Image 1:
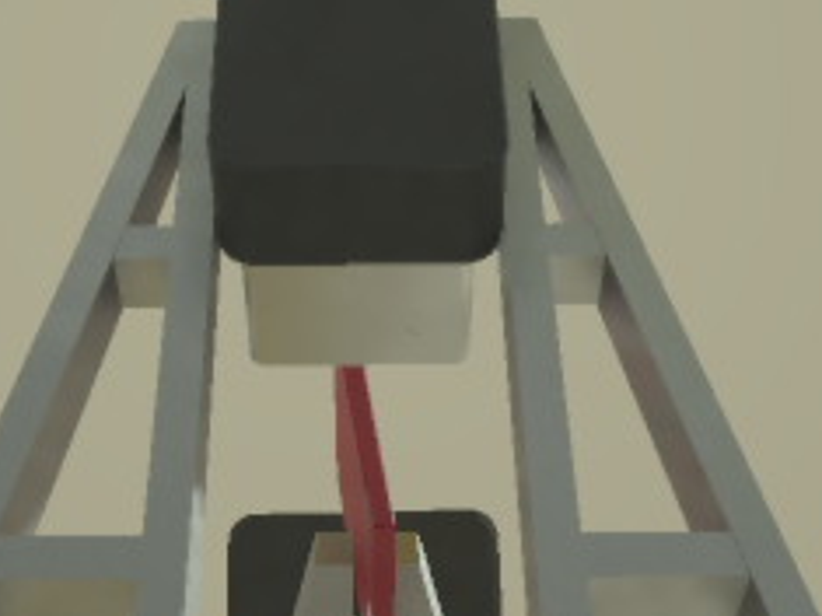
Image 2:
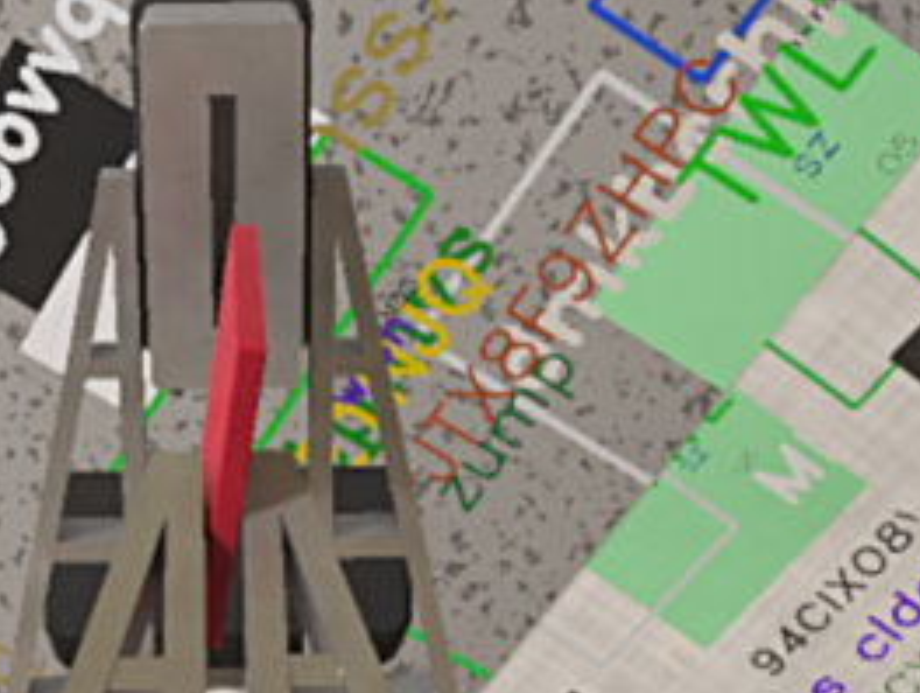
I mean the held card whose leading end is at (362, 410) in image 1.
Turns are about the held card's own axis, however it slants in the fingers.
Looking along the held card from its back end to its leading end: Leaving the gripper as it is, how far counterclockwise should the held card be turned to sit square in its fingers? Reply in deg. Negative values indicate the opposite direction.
9
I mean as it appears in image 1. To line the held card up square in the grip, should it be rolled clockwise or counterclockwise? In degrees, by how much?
Clockwise, 9°
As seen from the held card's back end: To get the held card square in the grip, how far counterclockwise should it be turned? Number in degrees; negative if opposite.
9
